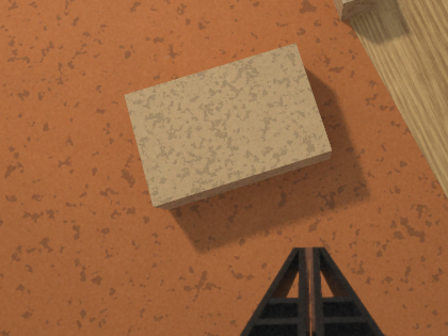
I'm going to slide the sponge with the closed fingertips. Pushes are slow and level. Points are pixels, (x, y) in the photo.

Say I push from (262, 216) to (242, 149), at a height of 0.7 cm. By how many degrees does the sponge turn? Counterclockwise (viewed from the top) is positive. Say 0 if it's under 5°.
0
